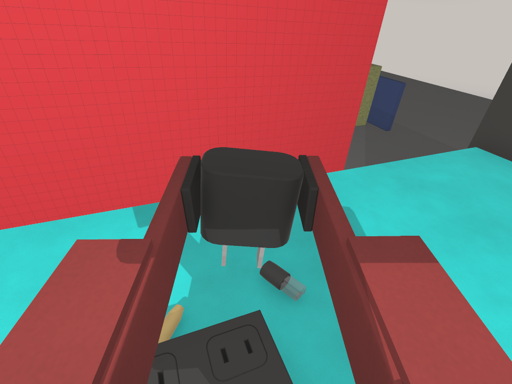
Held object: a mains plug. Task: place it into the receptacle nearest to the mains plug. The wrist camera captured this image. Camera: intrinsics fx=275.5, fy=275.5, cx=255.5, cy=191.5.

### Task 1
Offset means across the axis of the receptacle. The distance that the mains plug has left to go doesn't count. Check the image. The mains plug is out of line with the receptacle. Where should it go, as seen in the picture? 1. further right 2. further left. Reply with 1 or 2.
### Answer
2
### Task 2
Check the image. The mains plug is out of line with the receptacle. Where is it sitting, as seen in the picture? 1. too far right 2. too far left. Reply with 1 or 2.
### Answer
1
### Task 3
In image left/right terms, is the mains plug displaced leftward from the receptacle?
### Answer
No
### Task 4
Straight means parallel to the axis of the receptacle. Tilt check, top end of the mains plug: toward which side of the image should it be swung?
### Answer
Left
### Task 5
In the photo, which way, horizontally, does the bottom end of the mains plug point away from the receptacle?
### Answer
Left
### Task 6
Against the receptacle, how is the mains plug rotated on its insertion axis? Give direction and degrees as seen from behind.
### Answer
Clockwise 20°
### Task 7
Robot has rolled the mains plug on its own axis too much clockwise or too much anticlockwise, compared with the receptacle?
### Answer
clockwise
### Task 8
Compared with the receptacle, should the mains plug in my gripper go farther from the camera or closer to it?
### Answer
It should go farther from the camera.
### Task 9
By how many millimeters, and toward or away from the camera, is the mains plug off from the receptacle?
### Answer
2.7 mm toward the camera.
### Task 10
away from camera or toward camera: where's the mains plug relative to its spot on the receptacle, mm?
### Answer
toward camera, 2.7 mm
